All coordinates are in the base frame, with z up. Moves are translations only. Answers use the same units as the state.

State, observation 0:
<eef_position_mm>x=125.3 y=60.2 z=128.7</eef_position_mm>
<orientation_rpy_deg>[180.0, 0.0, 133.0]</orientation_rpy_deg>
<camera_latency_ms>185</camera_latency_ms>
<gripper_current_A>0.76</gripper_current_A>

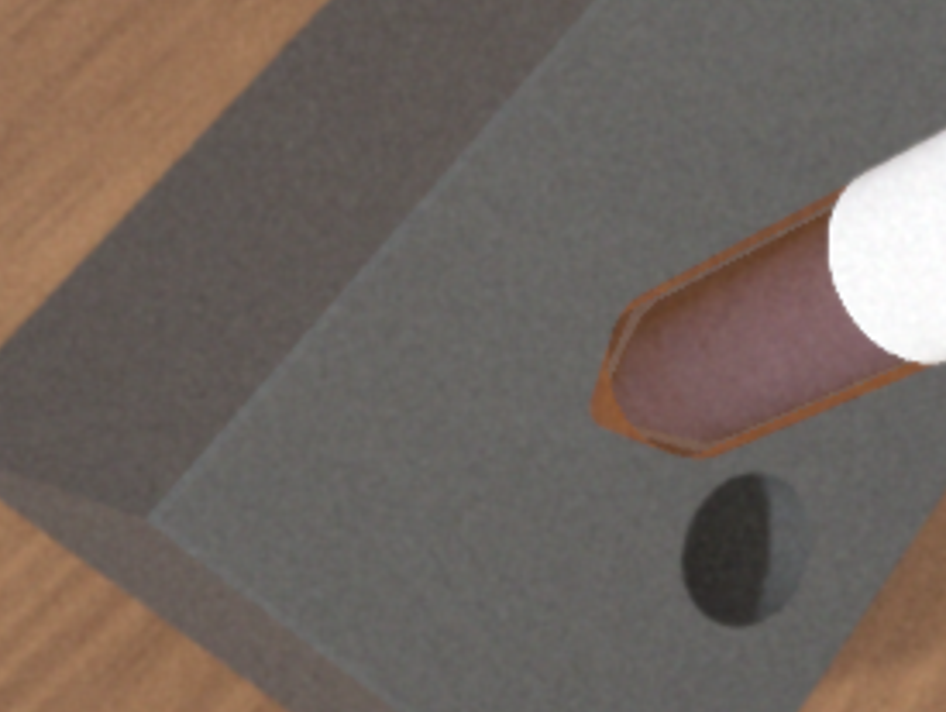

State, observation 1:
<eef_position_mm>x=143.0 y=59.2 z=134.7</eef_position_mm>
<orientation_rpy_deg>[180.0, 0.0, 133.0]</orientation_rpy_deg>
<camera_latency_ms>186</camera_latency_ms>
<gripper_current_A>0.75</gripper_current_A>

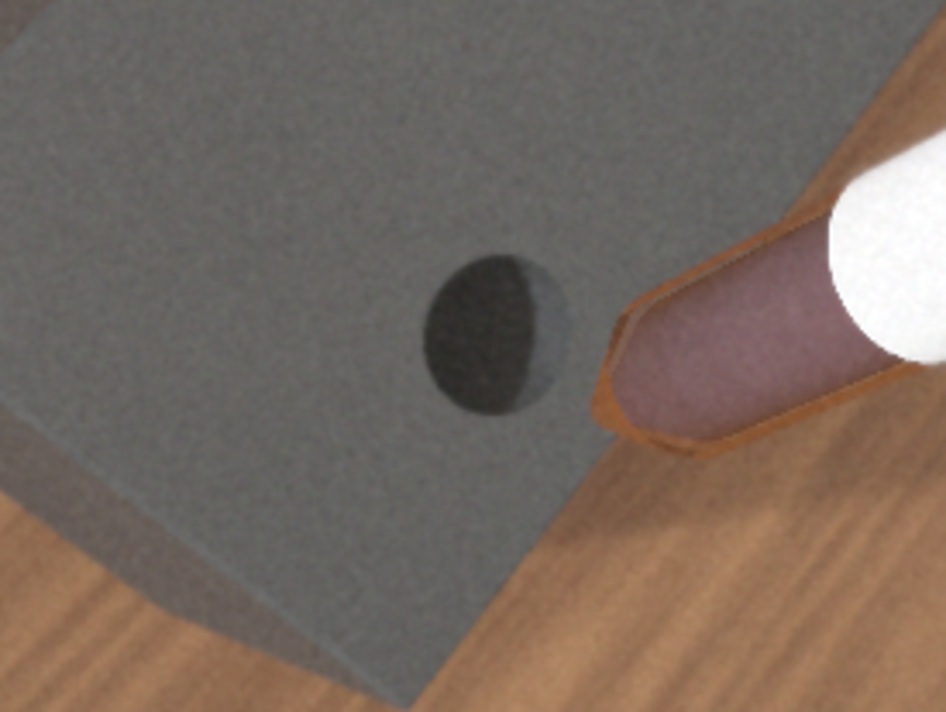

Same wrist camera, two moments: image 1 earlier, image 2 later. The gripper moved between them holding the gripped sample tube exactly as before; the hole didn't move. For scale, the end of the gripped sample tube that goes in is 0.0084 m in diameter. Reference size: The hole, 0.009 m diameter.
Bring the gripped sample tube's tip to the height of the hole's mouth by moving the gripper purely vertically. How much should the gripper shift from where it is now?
x=0.0 y=0.0 z=-17.5
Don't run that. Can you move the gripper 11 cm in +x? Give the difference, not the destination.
x=110.0 y=0.0 z=0.0
